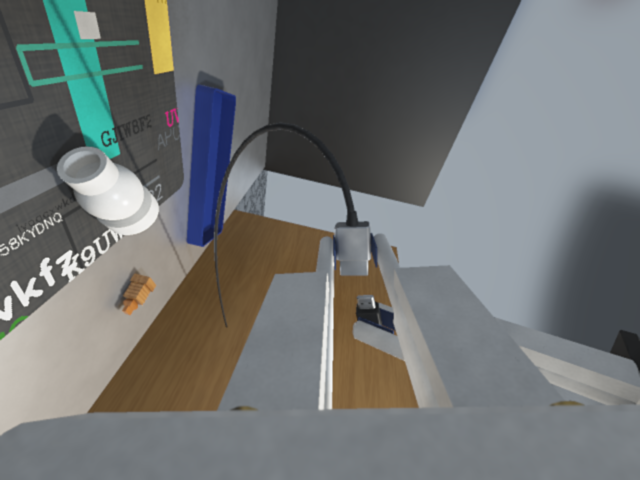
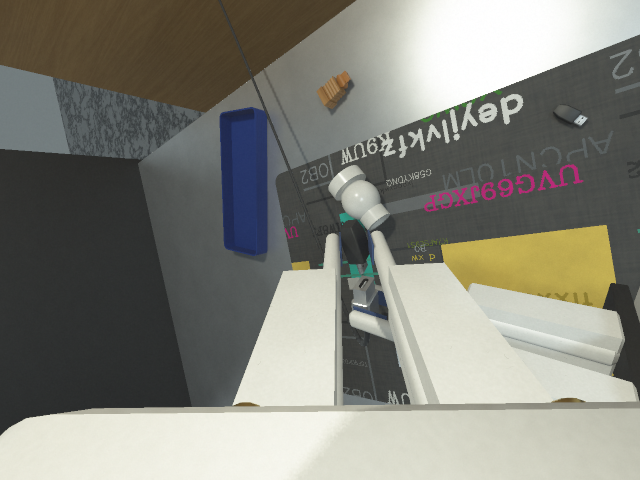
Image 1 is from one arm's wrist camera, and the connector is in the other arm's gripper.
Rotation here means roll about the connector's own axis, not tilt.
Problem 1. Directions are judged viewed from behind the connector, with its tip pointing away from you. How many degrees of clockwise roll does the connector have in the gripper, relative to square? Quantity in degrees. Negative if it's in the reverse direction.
+24.4
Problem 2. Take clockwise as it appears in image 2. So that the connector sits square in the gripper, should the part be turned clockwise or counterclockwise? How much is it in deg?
24.4° counterclockwise
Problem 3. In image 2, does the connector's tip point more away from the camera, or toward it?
away
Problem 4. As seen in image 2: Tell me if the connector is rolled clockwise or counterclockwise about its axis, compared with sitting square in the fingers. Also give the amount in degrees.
24.4° clockwise
